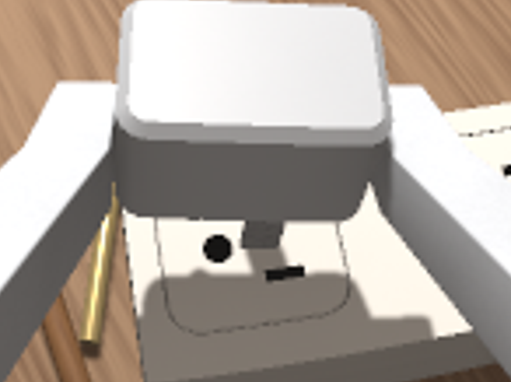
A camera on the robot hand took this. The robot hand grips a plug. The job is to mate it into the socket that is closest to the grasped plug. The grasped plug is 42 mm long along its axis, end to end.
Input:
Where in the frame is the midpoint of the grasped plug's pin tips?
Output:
(227, 211)
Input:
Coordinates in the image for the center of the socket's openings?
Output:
(250, 244)
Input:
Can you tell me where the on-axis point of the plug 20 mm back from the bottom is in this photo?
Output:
(239, 147)
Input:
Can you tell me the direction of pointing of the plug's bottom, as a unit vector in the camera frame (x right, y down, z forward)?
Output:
[-0.06, 0.67, 0.74]
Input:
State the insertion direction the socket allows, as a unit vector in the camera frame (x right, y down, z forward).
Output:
[-0.03, 0.57, 0.82]
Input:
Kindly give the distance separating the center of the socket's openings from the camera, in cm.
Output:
17.7 cm
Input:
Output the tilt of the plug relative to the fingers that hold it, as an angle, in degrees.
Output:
61
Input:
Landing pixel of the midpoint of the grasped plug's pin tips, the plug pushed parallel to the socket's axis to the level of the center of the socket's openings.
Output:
(223, 235)
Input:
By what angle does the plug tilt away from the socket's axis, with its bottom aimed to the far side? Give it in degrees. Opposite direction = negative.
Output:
-7
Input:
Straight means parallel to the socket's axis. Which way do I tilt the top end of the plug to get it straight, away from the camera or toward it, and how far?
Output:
Toward the camera, 7 degrees
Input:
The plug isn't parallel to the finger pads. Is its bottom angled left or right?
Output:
left
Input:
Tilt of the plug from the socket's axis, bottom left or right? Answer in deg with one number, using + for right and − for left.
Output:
0
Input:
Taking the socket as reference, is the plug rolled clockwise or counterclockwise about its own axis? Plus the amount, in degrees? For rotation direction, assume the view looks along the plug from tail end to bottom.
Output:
9 deg clockwise
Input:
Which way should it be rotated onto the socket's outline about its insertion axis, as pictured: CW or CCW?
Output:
CCW
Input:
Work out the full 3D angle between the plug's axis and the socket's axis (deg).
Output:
7
